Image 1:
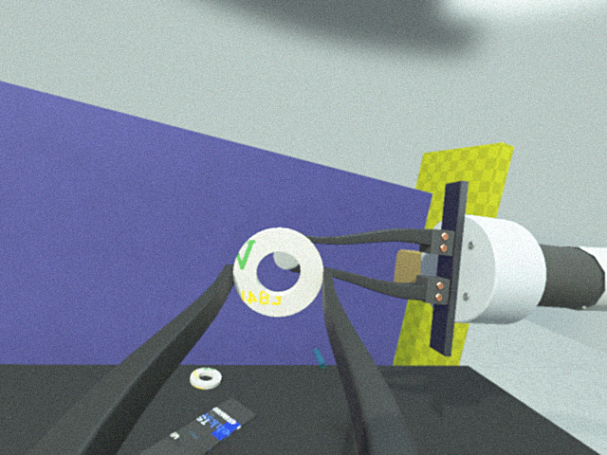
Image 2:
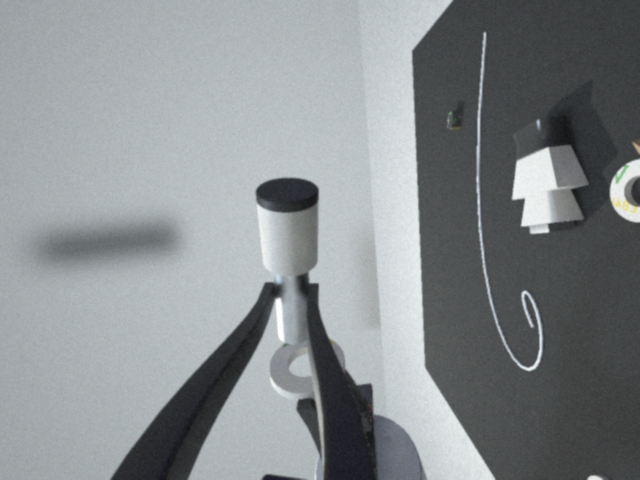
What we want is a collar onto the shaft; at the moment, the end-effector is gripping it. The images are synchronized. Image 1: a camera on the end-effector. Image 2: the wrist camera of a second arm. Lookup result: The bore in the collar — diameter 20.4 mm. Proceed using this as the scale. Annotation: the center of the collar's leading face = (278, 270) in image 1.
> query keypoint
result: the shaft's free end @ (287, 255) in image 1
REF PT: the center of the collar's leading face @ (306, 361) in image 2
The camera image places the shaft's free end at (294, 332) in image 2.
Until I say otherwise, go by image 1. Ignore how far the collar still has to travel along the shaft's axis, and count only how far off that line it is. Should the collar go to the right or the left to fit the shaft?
It should go to the right.
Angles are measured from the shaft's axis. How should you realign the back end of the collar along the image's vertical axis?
Tilt it up
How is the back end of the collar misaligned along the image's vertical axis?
Tilted down
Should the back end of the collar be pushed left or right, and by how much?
Left, 6°
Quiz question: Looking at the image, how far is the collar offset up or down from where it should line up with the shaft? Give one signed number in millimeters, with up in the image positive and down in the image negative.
-5 mm
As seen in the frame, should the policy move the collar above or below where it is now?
Above
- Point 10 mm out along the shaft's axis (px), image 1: (285, 257)
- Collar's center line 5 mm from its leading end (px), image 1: (278, 273)
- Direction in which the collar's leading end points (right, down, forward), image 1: [-0.09, -0.12, 0.99]
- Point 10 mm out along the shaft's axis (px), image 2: (295, 346)
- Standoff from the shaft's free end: 23 mm
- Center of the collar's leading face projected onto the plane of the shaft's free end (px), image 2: (306, 329)
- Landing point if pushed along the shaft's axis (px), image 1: (283, 265)
